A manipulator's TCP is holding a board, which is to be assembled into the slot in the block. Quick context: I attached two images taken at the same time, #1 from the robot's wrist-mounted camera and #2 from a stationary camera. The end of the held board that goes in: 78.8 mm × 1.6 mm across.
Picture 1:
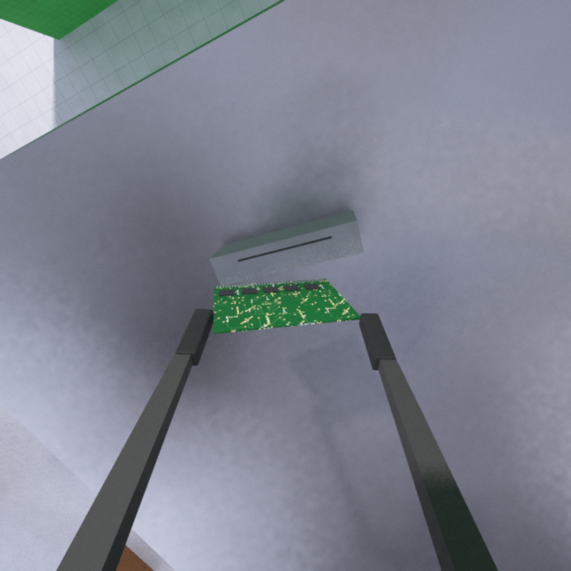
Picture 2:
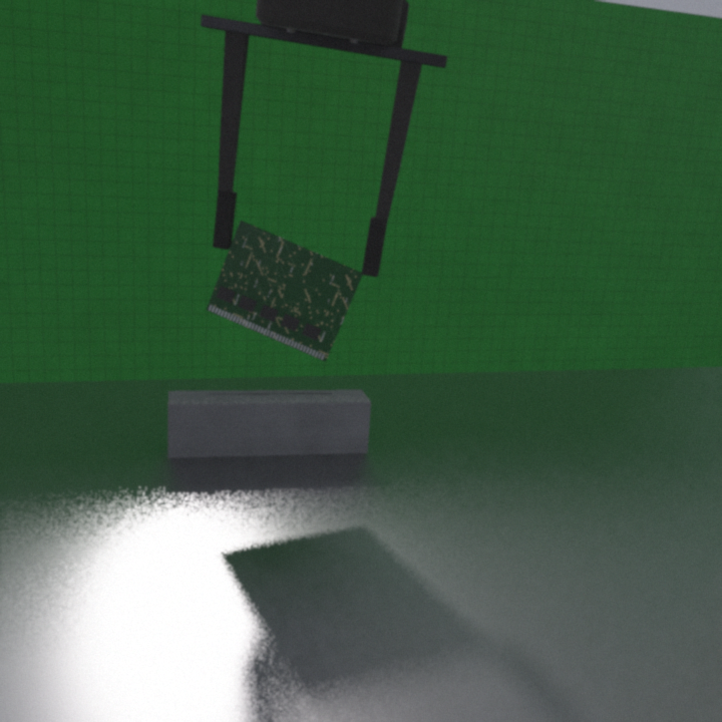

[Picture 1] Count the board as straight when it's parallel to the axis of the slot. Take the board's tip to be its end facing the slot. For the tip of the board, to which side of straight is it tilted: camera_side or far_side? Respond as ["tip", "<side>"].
["tip", "far_side"]

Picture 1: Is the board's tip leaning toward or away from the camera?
It's leaning away from the camera.

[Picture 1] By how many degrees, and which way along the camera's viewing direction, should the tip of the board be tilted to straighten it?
10° toward the camera

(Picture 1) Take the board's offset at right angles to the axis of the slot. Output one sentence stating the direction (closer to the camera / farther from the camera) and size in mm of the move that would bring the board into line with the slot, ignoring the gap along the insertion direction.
Move it 10.9 mm closer to the camera.

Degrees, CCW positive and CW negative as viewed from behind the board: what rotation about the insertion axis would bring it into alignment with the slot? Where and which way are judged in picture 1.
18°

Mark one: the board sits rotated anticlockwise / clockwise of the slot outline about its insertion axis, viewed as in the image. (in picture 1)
clockwise

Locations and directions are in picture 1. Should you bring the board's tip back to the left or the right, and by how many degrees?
The right, 17°
